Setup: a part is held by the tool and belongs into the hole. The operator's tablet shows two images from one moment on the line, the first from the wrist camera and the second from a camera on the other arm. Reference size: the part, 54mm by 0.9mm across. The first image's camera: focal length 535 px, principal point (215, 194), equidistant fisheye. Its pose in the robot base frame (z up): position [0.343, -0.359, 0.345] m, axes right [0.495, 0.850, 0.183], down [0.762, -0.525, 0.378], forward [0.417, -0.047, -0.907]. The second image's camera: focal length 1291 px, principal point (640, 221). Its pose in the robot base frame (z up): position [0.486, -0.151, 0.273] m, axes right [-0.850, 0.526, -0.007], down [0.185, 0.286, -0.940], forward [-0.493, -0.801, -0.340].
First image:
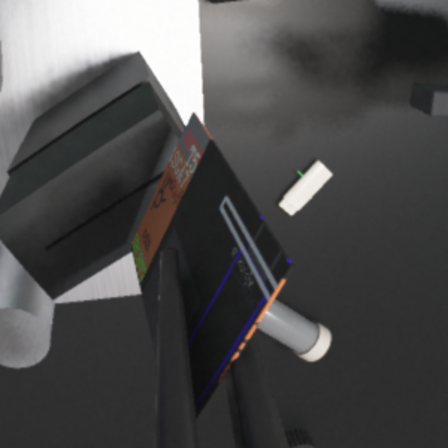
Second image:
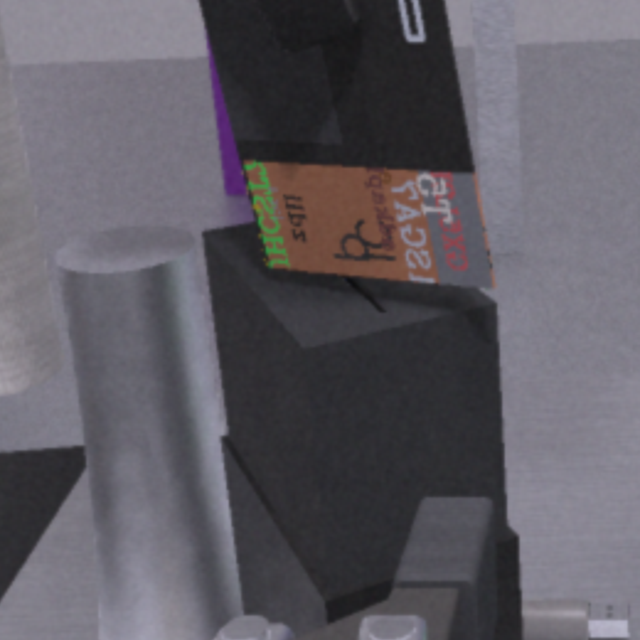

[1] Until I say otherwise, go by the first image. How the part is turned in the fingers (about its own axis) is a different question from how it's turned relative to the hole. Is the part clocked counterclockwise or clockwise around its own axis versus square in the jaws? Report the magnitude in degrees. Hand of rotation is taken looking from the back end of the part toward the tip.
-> 27 degrees clockwise
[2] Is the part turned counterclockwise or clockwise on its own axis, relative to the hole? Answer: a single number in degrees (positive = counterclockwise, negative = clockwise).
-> 35
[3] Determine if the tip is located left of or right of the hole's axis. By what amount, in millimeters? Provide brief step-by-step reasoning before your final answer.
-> Tip at (160, 181), hole at (106, 210)
Gap along the axis ≈ 5.6 mm
Pushed straight in, it lands at (159, 175)
Its miss has a component of 56.9 px right
Scale that way ≈ 2.84 px/mm
Offset = 56.9 / 2.84 = 20.0 mm
Answer: 20.0 mm right
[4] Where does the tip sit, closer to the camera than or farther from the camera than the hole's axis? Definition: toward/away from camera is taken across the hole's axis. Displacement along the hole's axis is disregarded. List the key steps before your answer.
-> The first image: tip at (160, 181), hole at (106, 210)
The second image: tip at (376, 277), hole at (338, 267)
Let g be the gap along the axis, d the offset away from the first image's camera, and s the offset to the right in the first image
s ≈ 20.1 mm
In the first image it looks -10.0 mm out along the axis: 0.41 g + 0.91 d - 0.12 s = -10.0
In the second image it looks -2.6 mm out along the axis: 0.93 g + 0.06 d - 0.36 s = -2.6
Solving: g = 5.7 mm, d = -10.9 mm
Answer: Closer
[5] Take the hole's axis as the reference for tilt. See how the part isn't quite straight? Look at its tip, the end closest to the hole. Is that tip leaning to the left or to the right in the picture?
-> Left
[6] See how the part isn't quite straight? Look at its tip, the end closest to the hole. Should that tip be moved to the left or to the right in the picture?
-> Right
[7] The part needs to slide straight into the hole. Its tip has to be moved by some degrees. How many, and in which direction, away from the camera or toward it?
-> 6 degrees, away from the camera.
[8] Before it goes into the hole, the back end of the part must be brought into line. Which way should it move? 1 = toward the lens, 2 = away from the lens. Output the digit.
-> 1
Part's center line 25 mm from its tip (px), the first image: (174, 219)
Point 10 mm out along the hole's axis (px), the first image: (106, 222)
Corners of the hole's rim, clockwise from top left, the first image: (47, 246), (166, 170), (168, 173), (49, 249)
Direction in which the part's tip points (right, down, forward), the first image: [-0.25, -0.47, 0.85]
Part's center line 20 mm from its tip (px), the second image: (356, 184)
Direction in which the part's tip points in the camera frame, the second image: [0.11, 0.91, 0.40]
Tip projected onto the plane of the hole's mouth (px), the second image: (379, 303)
